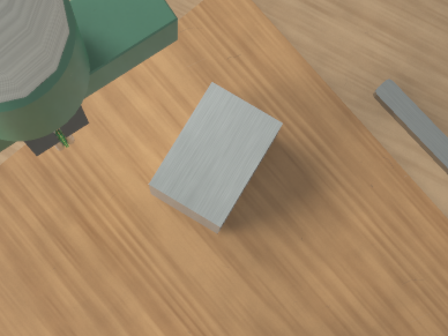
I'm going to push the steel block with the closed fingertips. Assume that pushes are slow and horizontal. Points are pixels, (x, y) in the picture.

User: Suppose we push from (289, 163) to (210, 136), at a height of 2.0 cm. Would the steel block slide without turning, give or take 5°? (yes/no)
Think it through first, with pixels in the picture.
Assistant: In the picture, it goes mostly left.
The center of mass is at (214, 159).
The push's line passes above the center of mass.
Pushing left, above the center of mass, turns it counterclockwise.
Answer: no
